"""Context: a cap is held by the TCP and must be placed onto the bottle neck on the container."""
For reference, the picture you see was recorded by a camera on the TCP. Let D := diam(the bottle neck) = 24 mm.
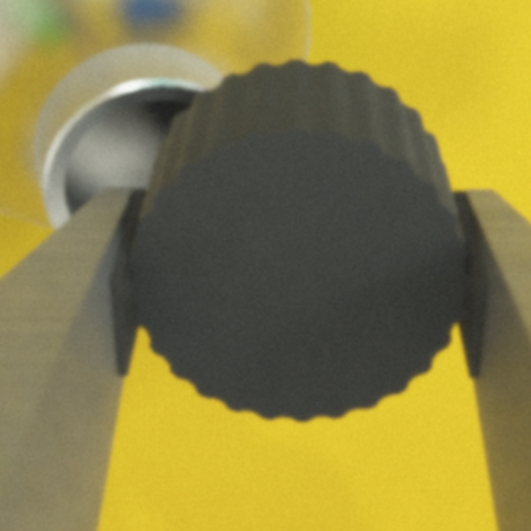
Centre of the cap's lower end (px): (299, 200)
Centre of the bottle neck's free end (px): (157, 184)
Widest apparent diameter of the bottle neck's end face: 216 px
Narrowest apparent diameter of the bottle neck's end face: 186 px
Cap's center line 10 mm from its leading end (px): (299, 247)
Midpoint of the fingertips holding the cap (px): (299, 233)
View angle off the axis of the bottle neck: 30°
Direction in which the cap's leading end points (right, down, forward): [0.00, -0.47, 0.88]
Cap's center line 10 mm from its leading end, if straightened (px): (327, 250)
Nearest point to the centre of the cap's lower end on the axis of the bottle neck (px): (170, 221)
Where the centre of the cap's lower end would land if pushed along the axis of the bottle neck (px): (279, 165)

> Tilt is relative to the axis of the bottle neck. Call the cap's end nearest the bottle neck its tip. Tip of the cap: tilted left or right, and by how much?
Right by 14°

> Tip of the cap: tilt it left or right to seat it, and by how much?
Left by 14°

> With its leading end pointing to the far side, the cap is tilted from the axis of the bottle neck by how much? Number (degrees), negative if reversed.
9
